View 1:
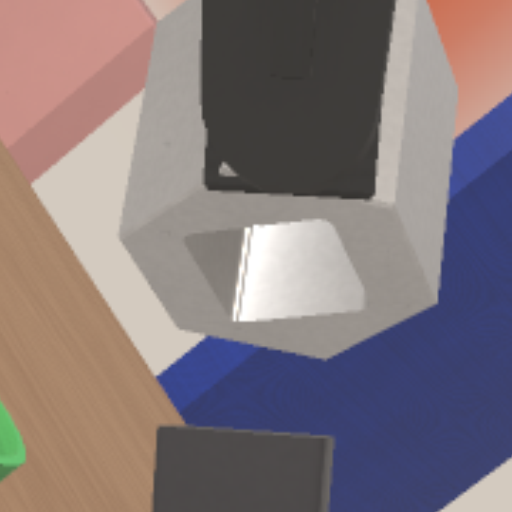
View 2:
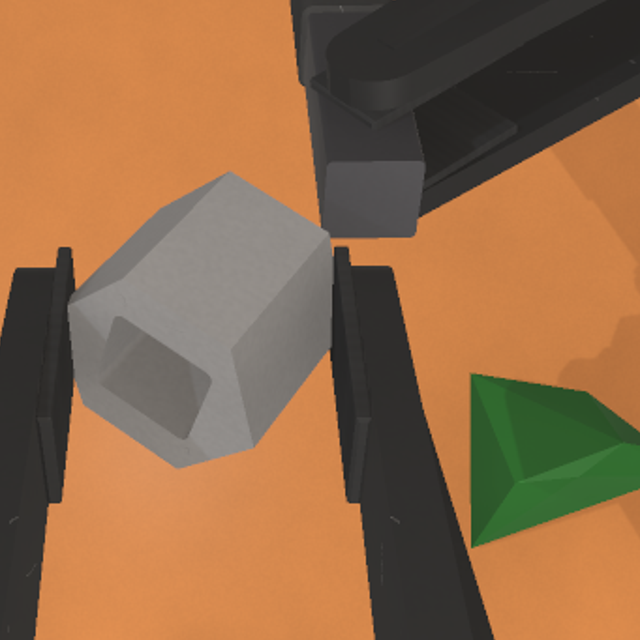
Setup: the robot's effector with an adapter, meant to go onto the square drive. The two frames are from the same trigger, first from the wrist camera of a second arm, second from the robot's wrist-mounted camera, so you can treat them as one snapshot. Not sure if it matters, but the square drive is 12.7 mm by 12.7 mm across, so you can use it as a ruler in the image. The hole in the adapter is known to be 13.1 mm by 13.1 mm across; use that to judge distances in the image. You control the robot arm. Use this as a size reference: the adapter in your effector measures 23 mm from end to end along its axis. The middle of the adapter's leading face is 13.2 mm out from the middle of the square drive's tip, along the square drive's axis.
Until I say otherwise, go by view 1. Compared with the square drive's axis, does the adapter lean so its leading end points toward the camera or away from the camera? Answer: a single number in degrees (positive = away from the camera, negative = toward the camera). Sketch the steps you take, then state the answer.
If it were straight, the adapter would be seen about 94° from end-on
It's seen about 124° from end-on
Its tail end leans 124 - 94 = 30° away from the camera, so its leading end points toward the camera
=> -30
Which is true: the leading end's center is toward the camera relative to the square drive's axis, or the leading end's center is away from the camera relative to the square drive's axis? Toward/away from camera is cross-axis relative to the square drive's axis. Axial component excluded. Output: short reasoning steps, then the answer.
View 1: leading end at (278, 273), square drive at (248, 431)
View 2: leading end at (251, 266), square drive at (372, 200)
Let g be the gap along the axis, d the offset away from view 1's camera, and s the offset to the right in view 1
s ≈ 1.5 mm
In view 1 it looks 13.5 mm out along the axis: 1.0 g + 0.02 d = 13.5
In view 2 it looks -15.9 mm across the axis (right is positive): -0.99 d + 0.12 s = -15.9
Solving: g = 13.2 mm, d = 16.2 mm
=> Away
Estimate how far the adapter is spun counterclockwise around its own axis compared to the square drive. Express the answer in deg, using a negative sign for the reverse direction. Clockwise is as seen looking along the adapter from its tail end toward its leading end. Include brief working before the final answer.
Across its leading end, its midline runs from (148, 286) to (416, 258)
Matched to the square drive, that would run from (138, 262) to (420, 283)
So it's rolled about 17° clockwise
=> -17
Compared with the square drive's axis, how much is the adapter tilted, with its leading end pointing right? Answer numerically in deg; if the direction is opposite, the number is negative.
-3
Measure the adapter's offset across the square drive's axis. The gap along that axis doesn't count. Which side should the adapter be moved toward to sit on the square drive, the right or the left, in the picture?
left
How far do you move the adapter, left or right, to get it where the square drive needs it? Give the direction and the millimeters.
1.5 mm left
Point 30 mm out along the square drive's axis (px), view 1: (278, 30)
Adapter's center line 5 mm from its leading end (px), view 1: (285, 224)
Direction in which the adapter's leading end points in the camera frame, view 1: [-0.13, 0.91, -0.39]
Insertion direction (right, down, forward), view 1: [-0.07, 0.99, 0.13]
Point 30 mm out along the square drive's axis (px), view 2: (399, 359)
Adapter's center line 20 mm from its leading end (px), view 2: (166, 361)
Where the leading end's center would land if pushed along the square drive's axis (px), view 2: (248, 201)
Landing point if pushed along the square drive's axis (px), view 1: (266, 429)
